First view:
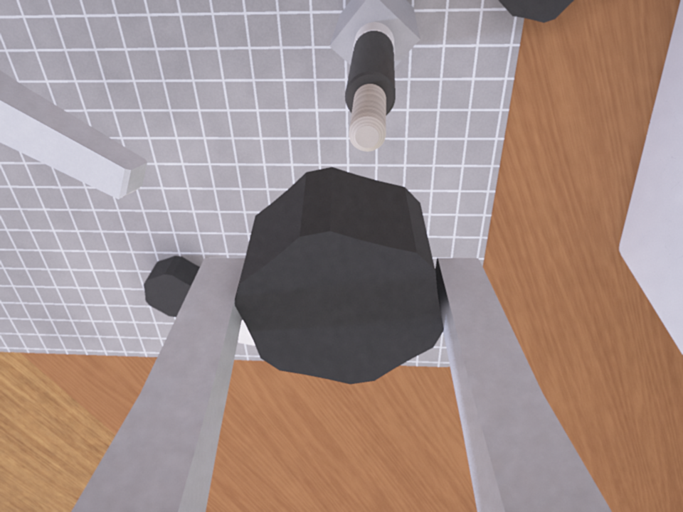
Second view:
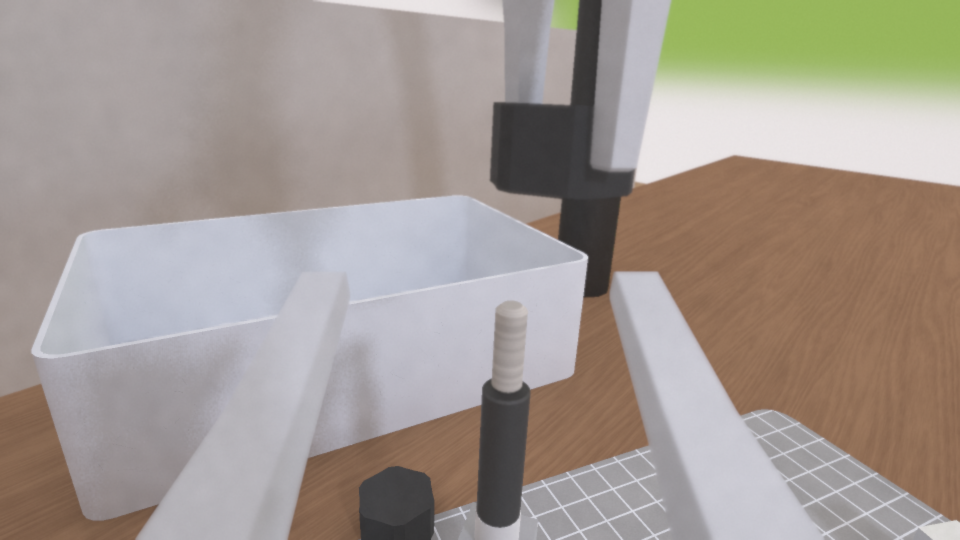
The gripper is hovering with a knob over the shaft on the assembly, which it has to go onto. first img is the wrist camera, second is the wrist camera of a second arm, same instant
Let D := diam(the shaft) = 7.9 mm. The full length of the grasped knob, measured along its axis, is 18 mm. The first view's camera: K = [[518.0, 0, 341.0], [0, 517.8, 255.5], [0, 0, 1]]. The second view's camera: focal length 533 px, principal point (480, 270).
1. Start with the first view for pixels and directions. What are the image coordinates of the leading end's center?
(341, 246)
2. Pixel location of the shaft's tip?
(367, 137)
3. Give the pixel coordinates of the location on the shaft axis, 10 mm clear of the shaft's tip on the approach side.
(365, 157)
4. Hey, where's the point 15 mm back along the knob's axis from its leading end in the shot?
(341, 305)
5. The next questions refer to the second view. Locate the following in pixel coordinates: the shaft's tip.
(512, 304)
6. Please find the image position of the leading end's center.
(558, 187)
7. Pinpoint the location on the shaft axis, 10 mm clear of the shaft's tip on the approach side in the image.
(514, 266)
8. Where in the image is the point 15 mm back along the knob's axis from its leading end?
(564, 117)
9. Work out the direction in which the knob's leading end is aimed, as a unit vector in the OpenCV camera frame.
[-0.04, 0.95, 0.30]
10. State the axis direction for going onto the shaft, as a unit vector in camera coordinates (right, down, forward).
[-0.04, 0.93, 0.37]
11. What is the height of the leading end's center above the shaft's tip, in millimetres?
29 mm
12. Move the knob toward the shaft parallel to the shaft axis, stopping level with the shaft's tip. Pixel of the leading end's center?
(547, 306)
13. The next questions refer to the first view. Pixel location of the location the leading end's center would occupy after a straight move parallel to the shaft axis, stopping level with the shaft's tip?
(350, 169)
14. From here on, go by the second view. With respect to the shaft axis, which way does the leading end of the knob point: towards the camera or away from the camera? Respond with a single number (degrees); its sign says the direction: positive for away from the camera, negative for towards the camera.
-4
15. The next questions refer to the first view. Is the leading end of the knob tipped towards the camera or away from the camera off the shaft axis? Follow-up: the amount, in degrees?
Towards, 2°
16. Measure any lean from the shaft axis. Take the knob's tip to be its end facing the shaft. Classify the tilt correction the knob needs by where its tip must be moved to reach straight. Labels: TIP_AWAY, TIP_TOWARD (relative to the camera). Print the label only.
TIP_AWAY
